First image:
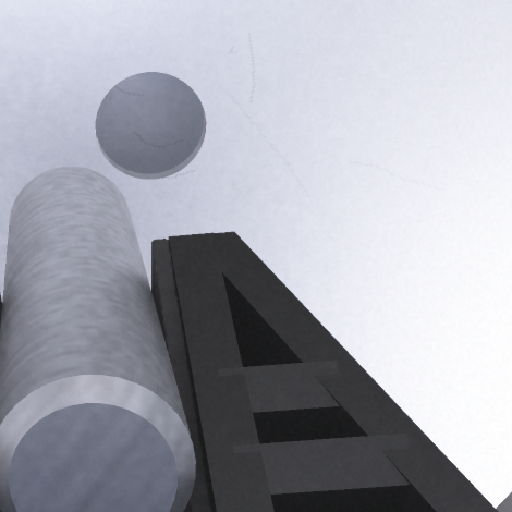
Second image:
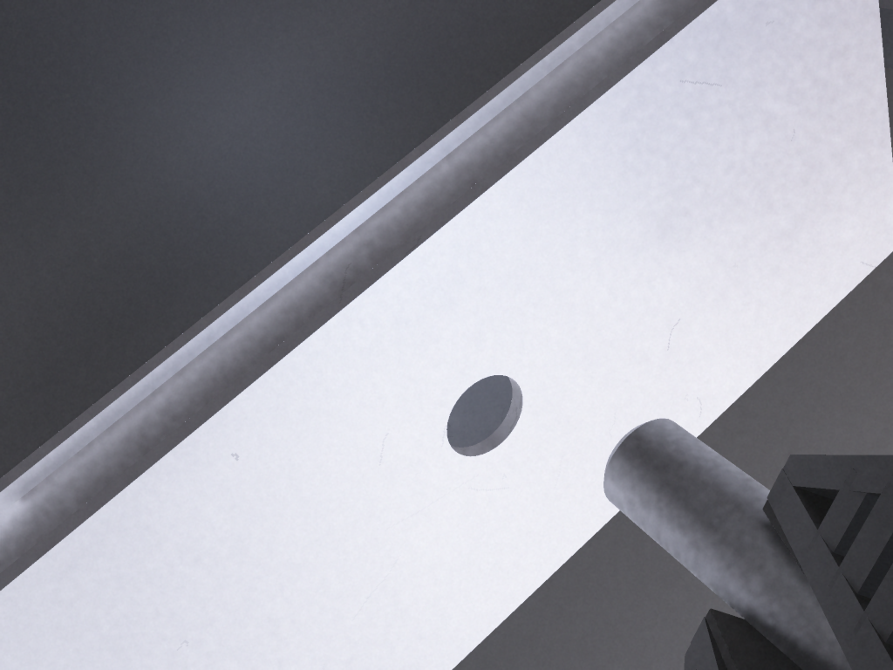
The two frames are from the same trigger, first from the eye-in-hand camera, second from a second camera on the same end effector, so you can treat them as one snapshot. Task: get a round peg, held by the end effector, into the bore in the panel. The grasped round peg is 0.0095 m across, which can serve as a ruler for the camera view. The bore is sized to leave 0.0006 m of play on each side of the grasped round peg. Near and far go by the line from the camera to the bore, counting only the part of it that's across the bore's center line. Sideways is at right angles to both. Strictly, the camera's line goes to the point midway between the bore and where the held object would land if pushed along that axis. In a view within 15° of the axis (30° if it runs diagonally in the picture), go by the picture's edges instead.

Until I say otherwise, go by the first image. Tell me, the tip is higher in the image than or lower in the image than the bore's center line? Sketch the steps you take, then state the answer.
Tip at (69, 221), bore at (150, 126)
Gap along the axis ≈ 22.6 mm
Pushed straight in, it lands at (70, 151)
Its miss has a component of 26.9 px toward the bottom of the picture
Scale that way ≈ 9.96 px/mm
Offset = 26.9 / 9.96 = 2.7 mm
=> Lower
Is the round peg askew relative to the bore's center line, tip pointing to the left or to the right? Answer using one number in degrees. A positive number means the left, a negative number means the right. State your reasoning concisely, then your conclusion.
Tip at (69, 221)
30 mm back along its center line: (84, 390)
If it were straight, that would be at (67, 392)
The difference has a component of 17.0 px to the right
At about 18.93 px/mm, that's 17.0 / 18.93 = 0.9 mm
Its rear end leans asin(0.9 / 30) = 2° that way, so its tip points to the left
=> 2
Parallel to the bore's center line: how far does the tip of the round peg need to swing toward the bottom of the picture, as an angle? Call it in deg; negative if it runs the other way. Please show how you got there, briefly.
Tip at (69, 221)
30 mm back along its center line: (84, 390)
If it were straight, that would be at (67, 392)
The difference has a component of 2.1 px toward the top of the picture
At about 17.24 px/mm, that's 2.1 / 17.24 = 0.1 mm
Its rear end leans asin(0.1 / 30) = 0° that way
=> 0
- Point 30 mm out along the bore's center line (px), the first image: (178, 218)
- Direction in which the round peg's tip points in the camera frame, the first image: [0.04, -0.26, 0.96]
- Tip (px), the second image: (636, 457)
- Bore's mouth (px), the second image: (485, 416)
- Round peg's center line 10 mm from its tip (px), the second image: (716, 520)
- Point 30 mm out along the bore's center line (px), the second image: (672, 574)
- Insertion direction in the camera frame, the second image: [-0.54, -0.41, 0.74]
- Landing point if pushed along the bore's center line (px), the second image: (496, 353)
